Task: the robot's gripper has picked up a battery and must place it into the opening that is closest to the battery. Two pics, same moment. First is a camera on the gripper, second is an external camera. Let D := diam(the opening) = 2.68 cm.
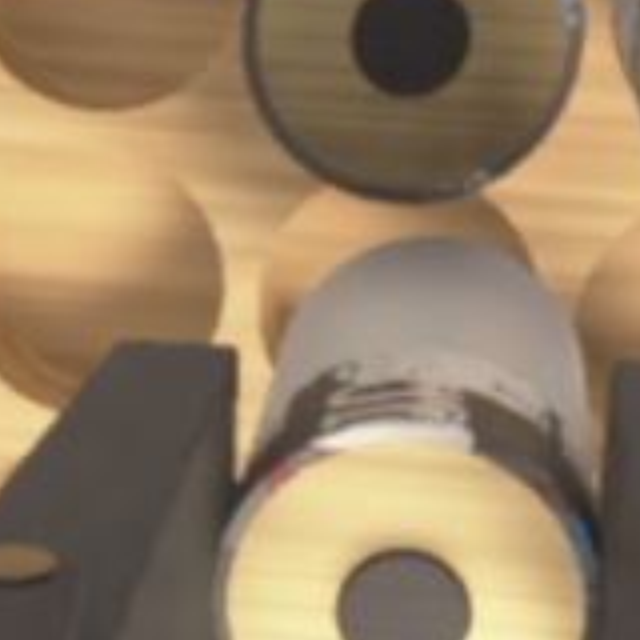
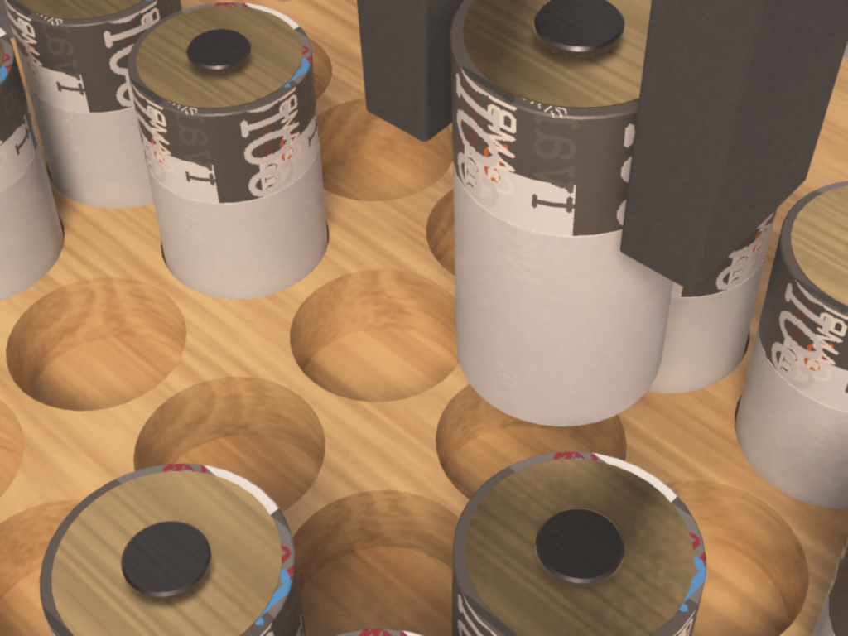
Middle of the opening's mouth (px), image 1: [397, 309]
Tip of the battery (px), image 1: [428, 384]
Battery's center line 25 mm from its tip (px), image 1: [417, 482]
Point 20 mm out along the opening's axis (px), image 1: [386, 363]
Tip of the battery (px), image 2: [558, 345]
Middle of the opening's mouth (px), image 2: [530, 440]
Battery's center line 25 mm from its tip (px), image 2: [567, 206]
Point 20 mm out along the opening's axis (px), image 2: [537, 346]
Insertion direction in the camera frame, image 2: [0.01, 0.67, 0.74]
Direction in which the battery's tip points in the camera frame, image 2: [0.03, 0.65, 0.76]
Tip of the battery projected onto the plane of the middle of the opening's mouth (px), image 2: [548, 457]
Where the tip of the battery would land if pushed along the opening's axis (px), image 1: [436, 319]

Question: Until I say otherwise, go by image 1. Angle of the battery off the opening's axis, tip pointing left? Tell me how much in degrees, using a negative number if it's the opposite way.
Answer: 0

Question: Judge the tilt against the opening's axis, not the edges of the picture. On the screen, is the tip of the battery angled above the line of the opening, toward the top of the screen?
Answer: Yes

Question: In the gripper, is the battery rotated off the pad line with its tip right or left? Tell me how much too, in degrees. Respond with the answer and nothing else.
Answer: 0°

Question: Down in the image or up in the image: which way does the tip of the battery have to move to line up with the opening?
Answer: Up

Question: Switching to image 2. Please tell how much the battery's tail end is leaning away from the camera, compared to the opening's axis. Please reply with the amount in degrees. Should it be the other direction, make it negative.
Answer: -2

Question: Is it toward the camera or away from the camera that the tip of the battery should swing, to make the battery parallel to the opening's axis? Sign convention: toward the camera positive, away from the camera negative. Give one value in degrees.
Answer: 2

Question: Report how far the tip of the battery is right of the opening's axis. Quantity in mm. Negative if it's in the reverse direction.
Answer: 2.7

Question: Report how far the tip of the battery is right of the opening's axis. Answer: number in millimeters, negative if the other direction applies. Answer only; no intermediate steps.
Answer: 2.7
